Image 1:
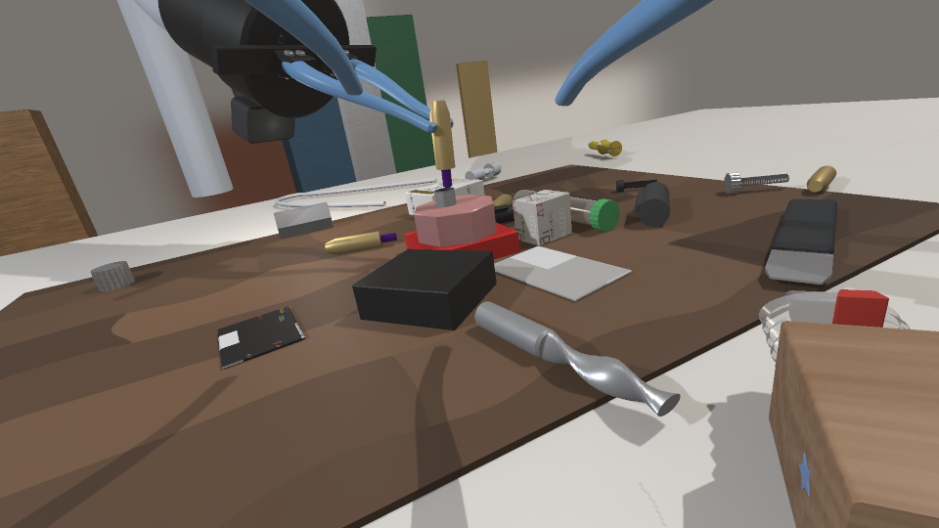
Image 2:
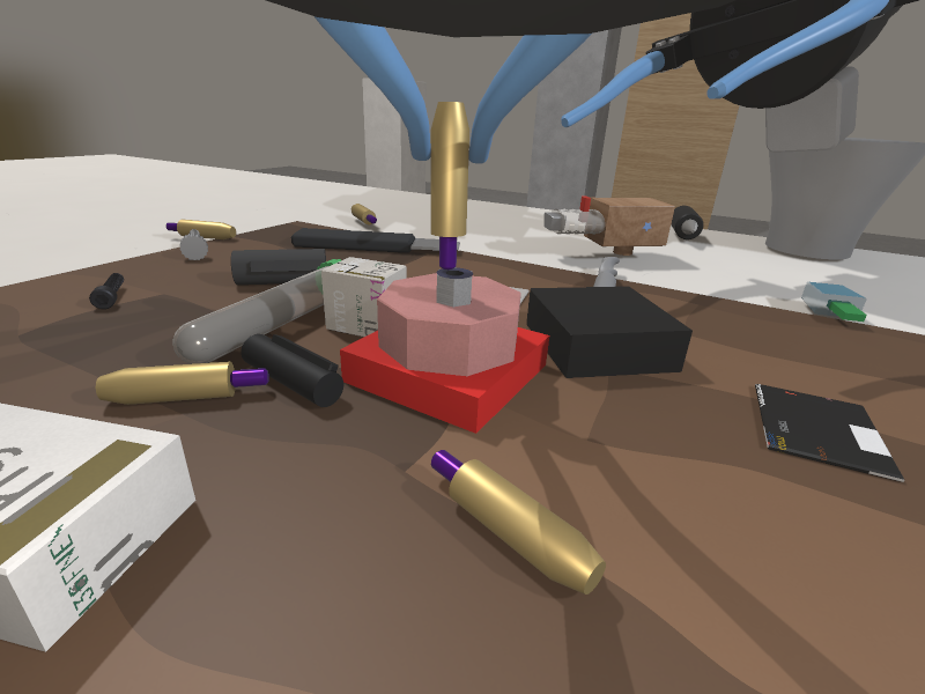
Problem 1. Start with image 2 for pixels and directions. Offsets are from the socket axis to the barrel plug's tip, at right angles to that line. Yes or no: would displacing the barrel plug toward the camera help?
Yes
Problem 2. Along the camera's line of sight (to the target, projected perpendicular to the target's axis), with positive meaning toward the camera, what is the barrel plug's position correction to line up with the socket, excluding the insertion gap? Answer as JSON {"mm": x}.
{"mm": 1.2}
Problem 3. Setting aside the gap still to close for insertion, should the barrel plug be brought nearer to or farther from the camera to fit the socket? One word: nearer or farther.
nearer
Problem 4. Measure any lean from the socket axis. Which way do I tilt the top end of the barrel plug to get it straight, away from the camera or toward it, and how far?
Toward the camera, 3 degrees
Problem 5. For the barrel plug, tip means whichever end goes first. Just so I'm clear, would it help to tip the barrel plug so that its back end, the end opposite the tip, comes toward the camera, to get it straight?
Yes
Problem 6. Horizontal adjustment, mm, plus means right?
2.3 mm
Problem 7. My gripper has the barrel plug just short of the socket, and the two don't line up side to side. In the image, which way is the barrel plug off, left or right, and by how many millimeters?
Left, 2.3 mm
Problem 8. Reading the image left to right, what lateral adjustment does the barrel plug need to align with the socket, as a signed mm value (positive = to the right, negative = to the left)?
+2.3 mm
